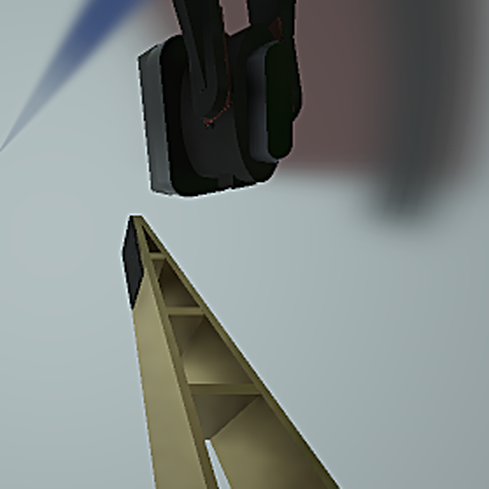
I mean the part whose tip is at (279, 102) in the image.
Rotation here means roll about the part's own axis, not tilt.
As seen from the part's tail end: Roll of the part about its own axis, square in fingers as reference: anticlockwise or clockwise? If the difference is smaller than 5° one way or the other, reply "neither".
clockwise
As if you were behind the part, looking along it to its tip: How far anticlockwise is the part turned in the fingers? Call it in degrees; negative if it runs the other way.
-15
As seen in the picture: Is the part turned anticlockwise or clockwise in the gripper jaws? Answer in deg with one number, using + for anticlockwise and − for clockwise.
15
